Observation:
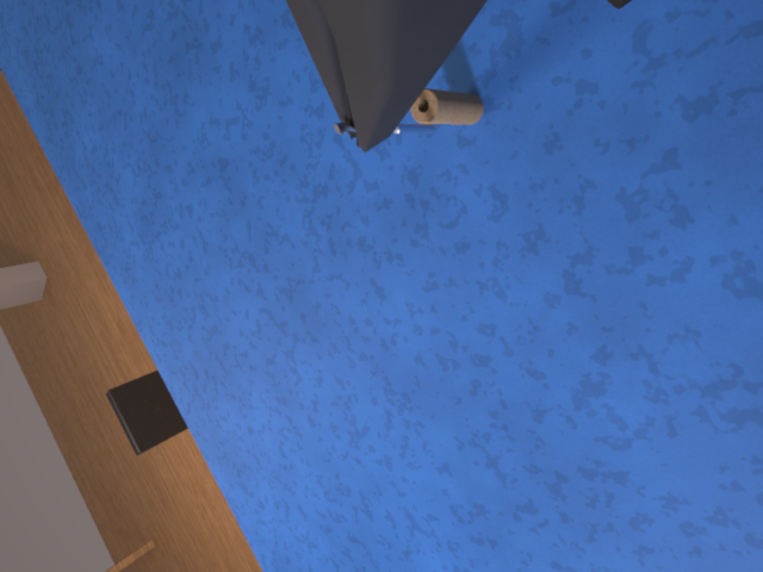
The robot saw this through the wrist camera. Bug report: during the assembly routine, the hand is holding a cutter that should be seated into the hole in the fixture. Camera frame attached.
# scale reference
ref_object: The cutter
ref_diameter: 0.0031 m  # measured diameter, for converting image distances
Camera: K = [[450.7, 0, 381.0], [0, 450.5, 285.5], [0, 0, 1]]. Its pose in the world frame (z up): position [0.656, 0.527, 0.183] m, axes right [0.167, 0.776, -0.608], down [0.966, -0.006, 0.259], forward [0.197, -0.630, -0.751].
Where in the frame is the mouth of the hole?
(423, 106)
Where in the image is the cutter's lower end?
(432, 128)
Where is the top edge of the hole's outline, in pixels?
(423, 99)
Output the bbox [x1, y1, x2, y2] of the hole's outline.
[418, 99, 428, 112]
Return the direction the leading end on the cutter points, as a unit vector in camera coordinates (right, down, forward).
[0.60, -0.26, 0.75]
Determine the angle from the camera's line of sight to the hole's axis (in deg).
33 deg
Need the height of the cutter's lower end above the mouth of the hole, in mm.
2 mm
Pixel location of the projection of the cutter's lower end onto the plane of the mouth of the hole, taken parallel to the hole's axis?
(434, 128)
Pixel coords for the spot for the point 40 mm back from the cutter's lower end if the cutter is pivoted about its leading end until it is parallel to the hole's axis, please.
(358, 128)
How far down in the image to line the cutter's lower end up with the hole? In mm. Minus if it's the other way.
-7
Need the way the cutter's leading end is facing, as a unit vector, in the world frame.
[-0.01, 0.00, -1.00]
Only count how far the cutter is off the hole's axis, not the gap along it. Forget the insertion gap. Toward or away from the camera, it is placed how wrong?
Too much toward the camera
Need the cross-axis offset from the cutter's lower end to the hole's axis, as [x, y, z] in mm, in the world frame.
[-8.4, -3.1, 0.0]
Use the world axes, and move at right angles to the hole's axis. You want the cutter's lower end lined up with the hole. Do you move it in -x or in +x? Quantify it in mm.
-x, 8 mm
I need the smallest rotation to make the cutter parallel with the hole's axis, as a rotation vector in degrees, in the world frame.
[0, 0, 0]
